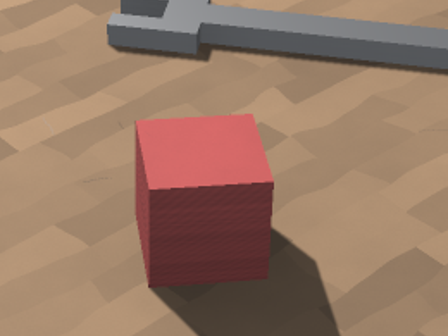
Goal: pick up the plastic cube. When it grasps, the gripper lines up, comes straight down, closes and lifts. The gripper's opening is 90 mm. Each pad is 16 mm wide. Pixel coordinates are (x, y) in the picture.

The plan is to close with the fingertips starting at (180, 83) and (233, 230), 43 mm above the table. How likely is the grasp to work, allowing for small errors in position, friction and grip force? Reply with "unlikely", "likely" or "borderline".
borderline
